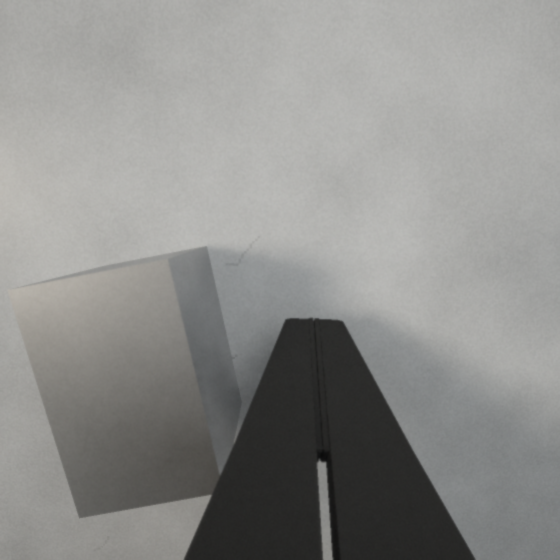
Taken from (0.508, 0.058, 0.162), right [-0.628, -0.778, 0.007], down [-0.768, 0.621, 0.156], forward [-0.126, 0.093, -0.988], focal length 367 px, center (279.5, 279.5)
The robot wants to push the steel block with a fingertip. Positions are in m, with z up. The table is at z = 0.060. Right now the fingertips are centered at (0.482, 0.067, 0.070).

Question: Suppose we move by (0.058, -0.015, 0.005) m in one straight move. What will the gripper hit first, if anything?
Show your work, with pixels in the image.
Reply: Path of the gripper's tip: (312, 324) to (204, 89)
Height above the table: 0.010 m to 0.016 m
After 0.012 m, a finger hits the steel block at (206, 419).
Answer: The steel block

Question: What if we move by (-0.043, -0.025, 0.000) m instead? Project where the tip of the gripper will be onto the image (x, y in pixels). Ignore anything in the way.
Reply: (486, 388)
